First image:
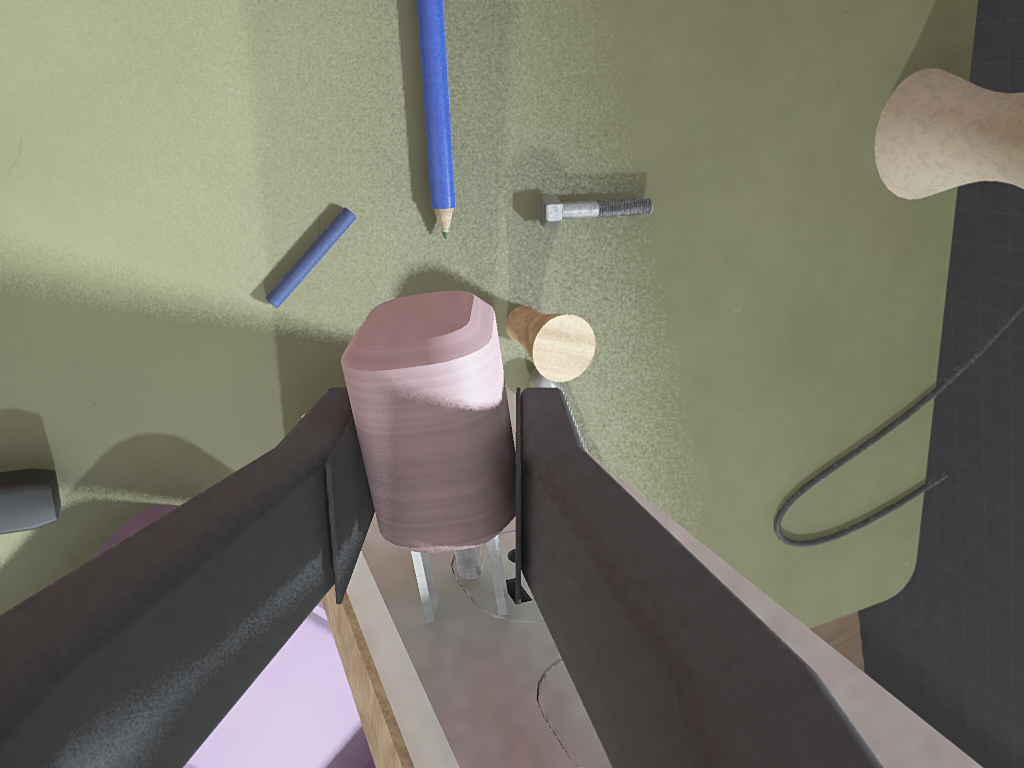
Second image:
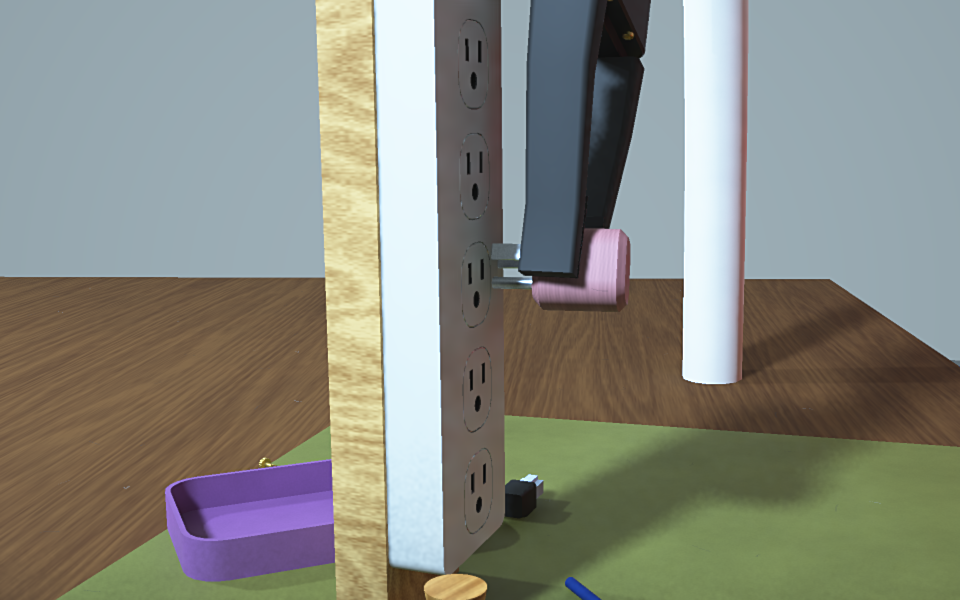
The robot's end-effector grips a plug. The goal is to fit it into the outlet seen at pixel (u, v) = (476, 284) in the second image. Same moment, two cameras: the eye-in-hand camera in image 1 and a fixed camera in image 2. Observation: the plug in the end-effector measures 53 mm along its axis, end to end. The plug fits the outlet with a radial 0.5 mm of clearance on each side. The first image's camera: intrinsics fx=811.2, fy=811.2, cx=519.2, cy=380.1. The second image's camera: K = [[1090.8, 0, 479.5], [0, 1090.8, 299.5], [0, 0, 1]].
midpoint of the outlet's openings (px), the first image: x=535, y=570
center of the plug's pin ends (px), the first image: x=469, y=592
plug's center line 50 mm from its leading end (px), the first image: x=421, y=334
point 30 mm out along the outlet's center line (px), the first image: x=537, y=427
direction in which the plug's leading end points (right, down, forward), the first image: [0.13, 0.92, 0.37]
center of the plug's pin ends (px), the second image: x=493, y=268
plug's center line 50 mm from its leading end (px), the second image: x=619, y=270
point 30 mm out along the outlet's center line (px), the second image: x=549, y=288
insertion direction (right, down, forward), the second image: [-0.93, -0.05, 0.37]
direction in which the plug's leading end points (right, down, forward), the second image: [-0.97, -0.02, 0.23]
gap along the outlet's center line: 1.5 mm
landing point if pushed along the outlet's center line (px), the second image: x=490, y=268
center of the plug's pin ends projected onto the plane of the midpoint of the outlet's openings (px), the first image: x=469, y=599

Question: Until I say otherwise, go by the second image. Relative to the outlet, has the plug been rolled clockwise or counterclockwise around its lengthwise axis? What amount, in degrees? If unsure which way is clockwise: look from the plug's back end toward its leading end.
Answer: clockwise, 23°

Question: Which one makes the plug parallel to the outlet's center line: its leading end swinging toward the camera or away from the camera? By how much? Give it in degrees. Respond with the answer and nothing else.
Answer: away, 8°

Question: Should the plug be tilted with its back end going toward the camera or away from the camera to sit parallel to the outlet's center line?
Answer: toward

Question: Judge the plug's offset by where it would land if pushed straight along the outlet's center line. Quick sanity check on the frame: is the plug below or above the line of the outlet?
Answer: Above

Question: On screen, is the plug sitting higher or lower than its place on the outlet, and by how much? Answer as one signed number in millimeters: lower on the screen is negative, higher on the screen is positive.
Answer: +6.7 mm

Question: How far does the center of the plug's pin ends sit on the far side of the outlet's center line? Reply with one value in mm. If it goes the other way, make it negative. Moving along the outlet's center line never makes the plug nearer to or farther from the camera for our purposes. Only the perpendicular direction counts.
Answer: 14.3

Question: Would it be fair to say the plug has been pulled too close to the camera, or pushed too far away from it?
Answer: pushed

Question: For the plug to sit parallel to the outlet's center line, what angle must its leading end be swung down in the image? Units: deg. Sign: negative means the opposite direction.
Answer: -1

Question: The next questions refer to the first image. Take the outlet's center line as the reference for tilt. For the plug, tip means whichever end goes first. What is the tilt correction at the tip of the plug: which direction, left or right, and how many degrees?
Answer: Left, 8°

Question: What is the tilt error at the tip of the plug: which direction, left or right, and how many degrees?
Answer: Right, 8°

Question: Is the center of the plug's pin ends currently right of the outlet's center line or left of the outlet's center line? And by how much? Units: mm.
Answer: left, 12.5 mm

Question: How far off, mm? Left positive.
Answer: 12.5 mm
